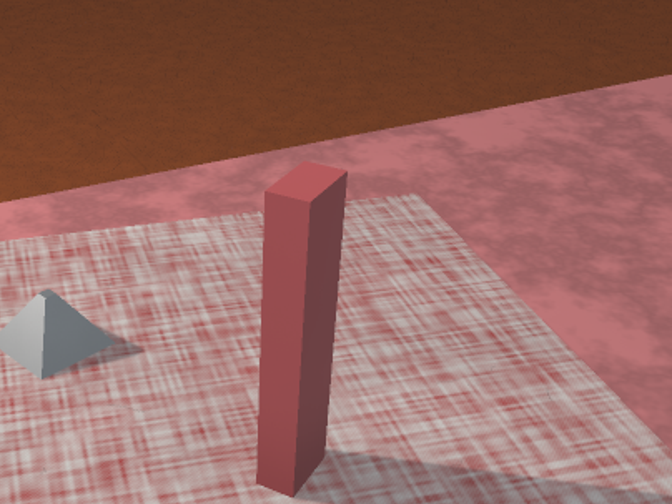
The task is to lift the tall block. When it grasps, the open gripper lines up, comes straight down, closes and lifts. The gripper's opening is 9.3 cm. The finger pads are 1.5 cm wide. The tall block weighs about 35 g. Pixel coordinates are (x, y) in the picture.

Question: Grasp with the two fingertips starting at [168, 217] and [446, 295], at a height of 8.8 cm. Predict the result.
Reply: It's held firmly, and lifts cleanly.
